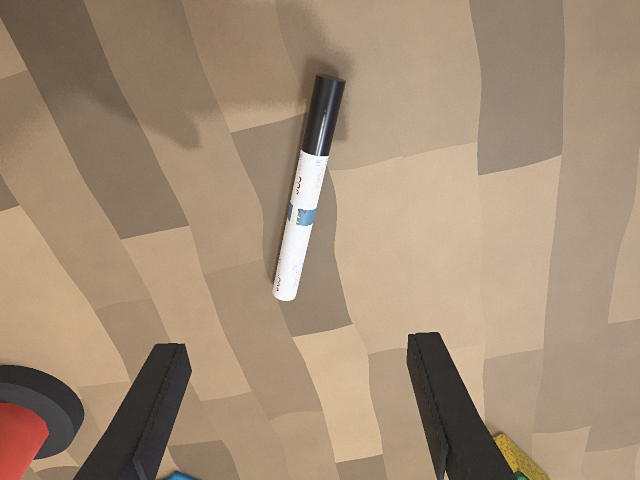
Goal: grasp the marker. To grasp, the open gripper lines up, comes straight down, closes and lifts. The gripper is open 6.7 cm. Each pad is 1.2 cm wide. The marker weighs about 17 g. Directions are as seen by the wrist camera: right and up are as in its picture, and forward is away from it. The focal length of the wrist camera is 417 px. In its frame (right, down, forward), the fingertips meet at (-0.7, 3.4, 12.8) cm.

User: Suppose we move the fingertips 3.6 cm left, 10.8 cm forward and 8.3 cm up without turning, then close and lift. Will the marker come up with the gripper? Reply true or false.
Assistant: false

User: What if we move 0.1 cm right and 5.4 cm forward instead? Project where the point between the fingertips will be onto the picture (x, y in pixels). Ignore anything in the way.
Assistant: (306, 319)

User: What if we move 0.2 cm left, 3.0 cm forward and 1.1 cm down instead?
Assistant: (295, 360)

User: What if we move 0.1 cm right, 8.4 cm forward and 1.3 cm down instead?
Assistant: (308, 333)

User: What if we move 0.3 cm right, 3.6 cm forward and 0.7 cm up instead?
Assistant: (310, 309)
